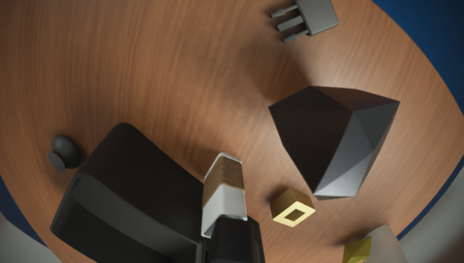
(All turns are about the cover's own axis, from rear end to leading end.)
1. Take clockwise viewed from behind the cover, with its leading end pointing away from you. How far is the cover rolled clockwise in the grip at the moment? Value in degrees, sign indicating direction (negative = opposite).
13

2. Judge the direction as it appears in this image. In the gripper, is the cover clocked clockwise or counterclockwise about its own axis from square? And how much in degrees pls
Clockwise, 13 degrees

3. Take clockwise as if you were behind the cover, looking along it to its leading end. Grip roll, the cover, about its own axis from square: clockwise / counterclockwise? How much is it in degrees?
Clockwise, 13 degrees

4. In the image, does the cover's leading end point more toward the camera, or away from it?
Away
